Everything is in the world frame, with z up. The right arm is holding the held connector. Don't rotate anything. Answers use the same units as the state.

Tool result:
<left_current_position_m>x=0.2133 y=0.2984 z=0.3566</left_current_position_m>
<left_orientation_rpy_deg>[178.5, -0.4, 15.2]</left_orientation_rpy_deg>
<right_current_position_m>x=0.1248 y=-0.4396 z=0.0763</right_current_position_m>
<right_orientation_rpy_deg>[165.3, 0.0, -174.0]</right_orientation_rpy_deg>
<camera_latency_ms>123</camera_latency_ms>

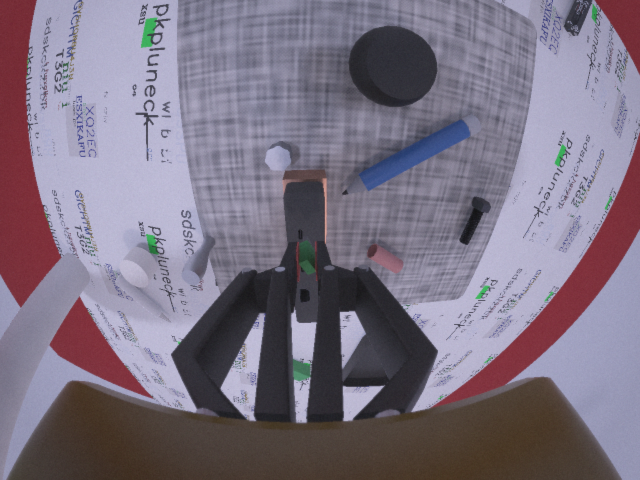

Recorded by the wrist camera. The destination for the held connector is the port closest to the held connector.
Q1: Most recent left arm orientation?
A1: [178.5, -0.4, 15.2]
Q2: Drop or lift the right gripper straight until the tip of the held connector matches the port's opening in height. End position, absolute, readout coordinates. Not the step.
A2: x=0.1248 y=-0.4396 z=0.0590
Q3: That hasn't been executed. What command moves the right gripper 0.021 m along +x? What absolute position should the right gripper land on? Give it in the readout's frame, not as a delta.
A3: x=0.1458 y=-0.4396 z=0.0763
